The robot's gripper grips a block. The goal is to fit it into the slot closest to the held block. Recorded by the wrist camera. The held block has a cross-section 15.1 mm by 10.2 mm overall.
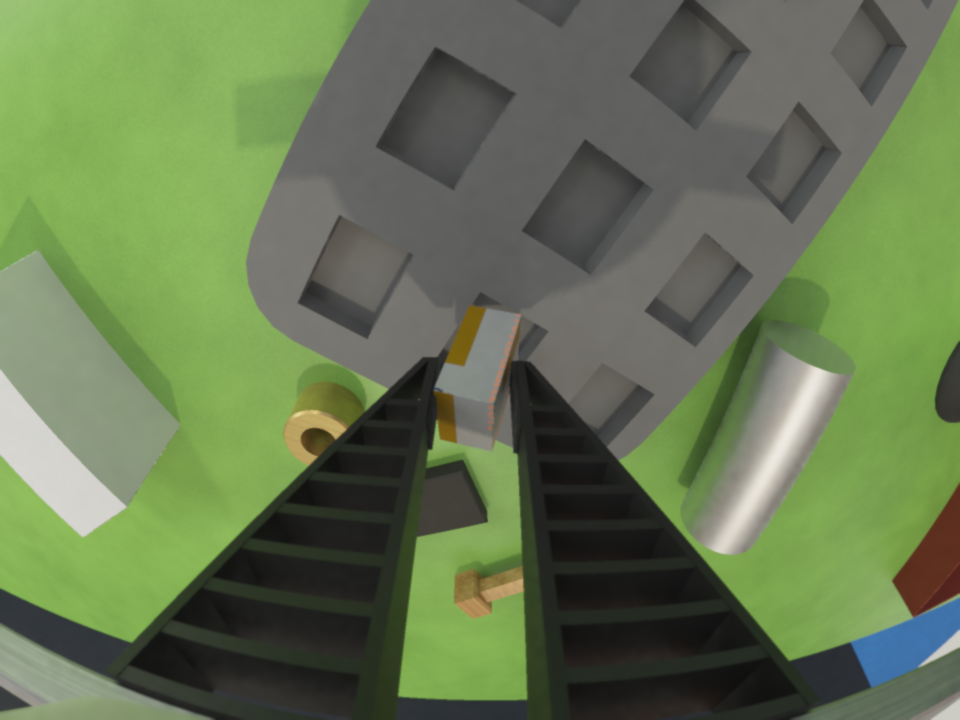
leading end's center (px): [494, 337]
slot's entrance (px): [487, 351]
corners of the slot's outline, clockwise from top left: [480, 292], [548, 331], [493, 403], [428, 370]
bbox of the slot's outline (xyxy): [428, 292, 548, 403]
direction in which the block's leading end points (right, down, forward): [0.26, -0.72, 0.64]
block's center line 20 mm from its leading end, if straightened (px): [499, 392]
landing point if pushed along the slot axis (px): [492, 316]
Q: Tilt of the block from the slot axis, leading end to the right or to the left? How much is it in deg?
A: right, 18°
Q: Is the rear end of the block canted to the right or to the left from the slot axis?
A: left
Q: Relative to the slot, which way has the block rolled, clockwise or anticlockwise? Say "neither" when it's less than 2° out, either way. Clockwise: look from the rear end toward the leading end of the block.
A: anticlockwise
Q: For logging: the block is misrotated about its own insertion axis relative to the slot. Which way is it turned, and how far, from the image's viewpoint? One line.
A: counterclockwise 30 degrees
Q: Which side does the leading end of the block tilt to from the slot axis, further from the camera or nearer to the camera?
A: nearer
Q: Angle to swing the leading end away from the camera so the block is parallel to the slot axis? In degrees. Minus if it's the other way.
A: 17
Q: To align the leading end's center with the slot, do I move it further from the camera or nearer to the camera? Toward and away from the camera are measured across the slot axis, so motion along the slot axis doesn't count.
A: further
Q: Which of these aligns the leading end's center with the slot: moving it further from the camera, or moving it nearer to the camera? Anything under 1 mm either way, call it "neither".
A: further
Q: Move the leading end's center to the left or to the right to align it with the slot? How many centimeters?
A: left, 0.17 cm
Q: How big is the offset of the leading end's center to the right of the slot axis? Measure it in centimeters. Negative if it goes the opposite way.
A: 0.17
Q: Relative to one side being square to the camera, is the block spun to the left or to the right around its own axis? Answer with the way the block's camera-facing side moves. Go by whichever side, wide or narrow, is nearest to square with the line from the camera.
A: left
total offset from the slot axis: 0.87 cm
